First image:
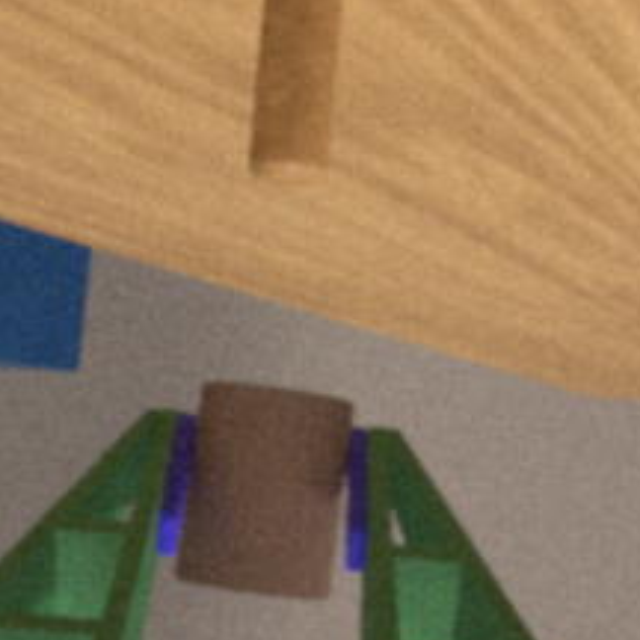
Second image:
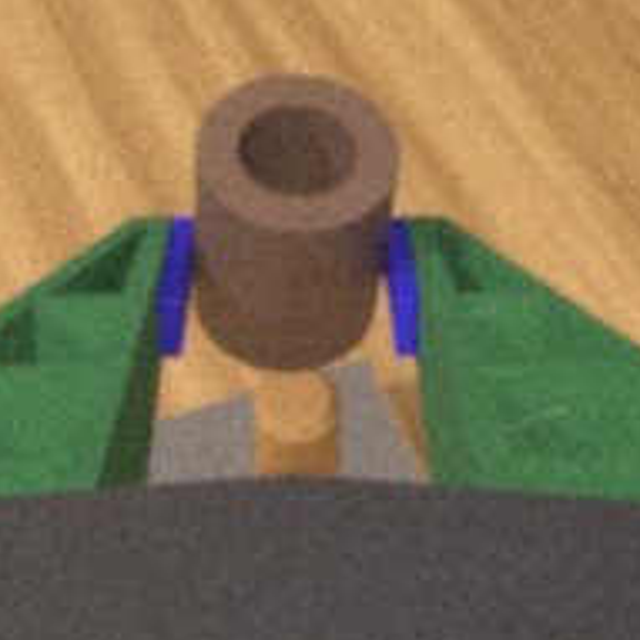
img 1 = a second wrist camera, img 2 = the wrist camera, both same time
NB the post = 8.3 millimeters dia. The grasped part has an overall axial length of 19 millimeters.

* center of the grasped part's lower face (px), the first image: (279, 391)
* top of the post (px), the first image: (287, 180)
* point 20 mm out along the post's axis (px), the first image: (270, 374)
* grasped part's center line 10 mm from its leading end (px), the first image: (264, 494)
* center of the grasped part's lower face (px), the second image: (285, 297)
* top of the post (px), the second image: (297, 397)
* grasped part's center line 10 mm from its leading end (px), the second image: (291, 222)
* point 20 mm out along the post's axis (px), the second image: (298, 271)
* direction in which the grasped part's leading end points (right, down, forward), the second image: [-0.05, 0.63, 0.77]
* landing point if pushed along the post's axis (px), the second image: (285, 434)
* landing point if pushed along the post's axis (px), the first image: (297, 174)

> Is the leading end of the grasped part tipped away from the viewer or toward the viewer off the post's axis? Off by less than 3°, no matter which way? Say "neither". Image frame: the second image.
neither

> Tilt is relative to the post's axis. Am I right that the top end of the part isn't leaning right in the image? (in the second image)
No

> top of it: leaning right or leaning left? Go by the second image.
right

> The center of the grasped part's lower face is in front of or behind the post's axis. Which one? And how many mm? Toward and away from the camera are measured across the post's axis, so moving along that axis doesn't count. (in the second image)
4 mm in front

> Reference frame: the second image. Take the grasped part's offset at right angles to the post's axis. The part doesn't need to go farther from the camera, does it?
Yes, it does.

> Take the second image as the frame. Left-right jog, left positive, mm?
-1 mm

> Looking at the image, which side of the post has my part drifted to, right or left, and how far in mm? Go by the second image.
Left, 1 mm

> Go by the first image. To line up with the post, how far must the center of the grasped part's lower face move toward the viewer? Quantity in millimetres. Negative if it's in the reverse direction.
-4

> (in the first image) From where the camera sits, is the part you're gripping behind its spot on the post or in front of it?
In front
